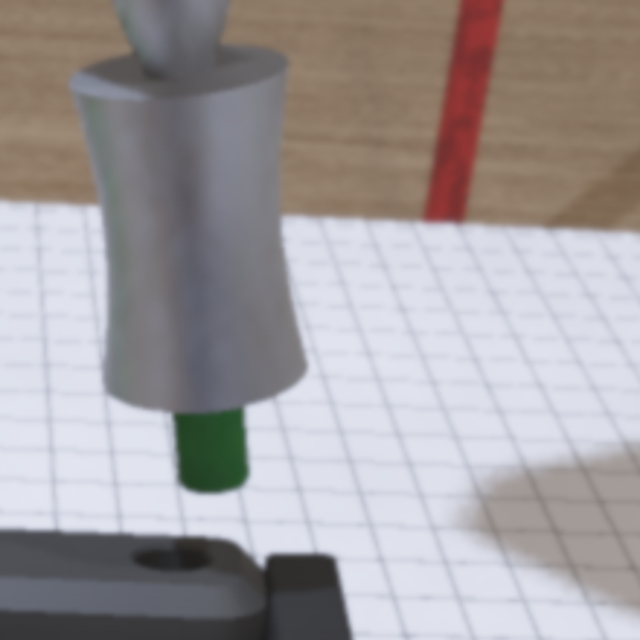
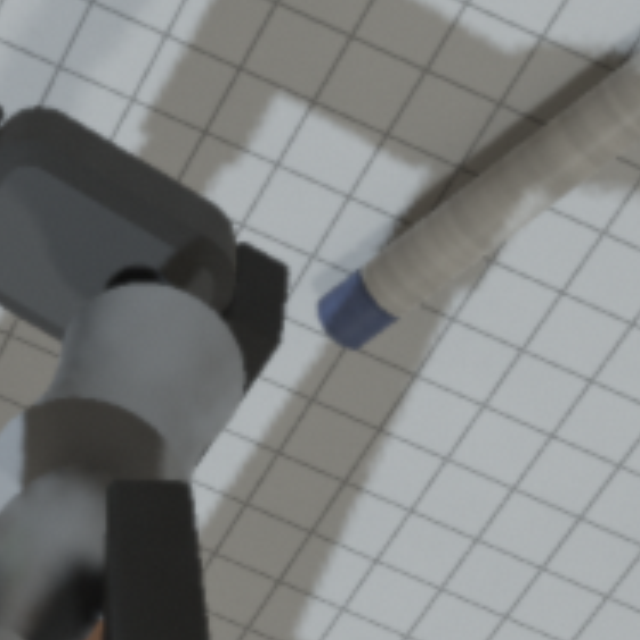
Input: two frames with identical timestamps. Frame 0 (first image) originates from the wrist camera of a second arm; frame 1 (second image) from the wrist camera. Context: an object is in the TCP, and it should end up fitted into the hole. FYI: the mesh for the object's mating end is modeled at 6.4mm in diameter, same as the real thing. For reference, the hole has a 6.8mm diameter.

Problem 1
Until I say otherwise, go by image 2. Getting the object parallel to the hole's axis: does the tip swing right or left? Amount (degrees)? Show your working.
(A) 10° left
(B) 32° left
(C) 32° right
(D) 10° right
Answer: Tip at [172, 329]
50 mm back along its center line: [47, 566]
If it were straight, that would be at [159, 542]
The difference has a component of 110.1 px left
At about 12.67 px/mm, that's 110.1 / 12.67 = 8.7 mm
Its back end leans asin(8.7 / 50) = 10° that way, so its tip points right
Final answer: A

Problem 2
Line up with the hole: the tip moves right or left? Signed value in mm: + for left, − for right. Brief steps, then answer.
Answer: Tip at [172, 329], hole at [138, 299]
Gap along the axis ≈ 7.0 mm
Pushed straight in, it lands at [174, 306]
Its miss has a component of 35.8 px right
Scale that way ≈ 9.89 px/mm
Offset = 35.8 / 9.89 = 3.6 mm
Final answer: 3.6

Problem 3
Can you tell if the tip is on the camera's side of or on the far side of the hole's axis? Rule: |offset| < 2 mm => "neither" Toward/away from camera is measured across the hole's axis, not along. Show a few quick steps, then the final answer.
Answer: Image 2: tip at [172, 329], hole at [138, 299]
Image 1: tip at [214, 480], hole at [172, 557]
Let g be the gap along the axis, d the offset away from image 2's camera, and s the offset to the right in image 2
s ≈ 3.6 mm
In image 2 it looks 2.7 mm out along the axis: 0.32 g + 0.95 d - 0.02 s = 2.7
In image 1 it looks 7.0 mm out along the axis: 0.95 g - 0.29 d + 0.15 s = 7.0
Solving: g = 7.0 mm, d = 0.6 mm
Final answer: neither

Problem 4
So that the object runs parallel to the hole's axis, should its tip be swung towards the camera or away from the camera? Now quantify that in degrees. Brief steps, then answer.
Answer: If it were straight, the object would be seen about 20° from end-on
It's seen about 25° from end-on
Its back end leans 25 - 20 = 5° away from the camera, so its tip points towards the camera
Final answer: Away, 5°
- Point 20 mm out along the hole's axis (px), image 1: [180, 337]
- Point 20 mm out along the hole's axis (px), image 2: [131, 368]
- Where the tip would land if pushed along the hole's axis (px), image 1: [210, 554]

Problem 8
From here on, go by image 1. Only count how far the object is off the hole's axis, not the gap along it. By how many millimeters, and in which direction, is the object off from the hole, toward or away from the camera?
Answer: 1.3 mm away from the camera

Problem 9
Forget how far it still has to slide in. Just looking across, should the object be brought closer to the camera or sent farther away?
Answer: closer

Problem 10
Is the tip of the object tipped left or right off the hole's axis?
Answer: Right
